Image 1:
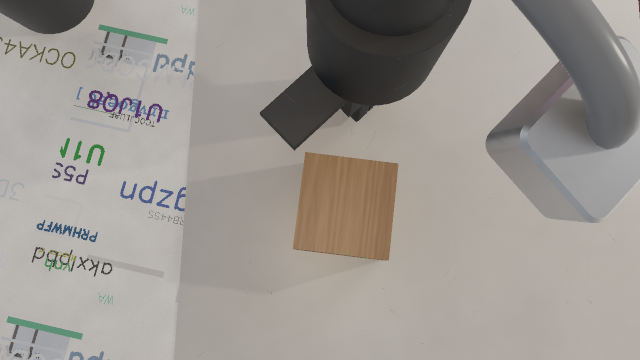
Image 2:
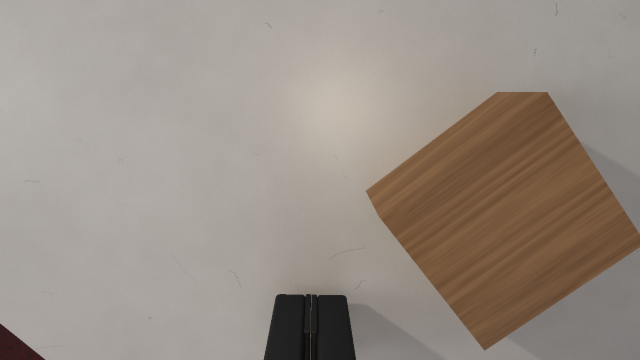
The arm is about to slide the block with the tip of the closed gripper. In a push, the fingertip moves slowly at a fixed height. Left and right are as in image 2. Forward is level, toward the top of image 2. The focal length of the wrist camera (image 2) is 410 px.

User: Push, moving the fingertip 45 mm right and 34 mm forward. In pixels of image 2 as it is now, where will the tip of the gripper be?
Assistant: (440, 233)

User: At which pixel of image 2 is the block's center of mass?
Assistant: (490, 214)

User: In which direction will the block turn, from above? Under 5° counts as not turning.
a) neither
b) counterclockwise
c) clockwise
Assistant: a
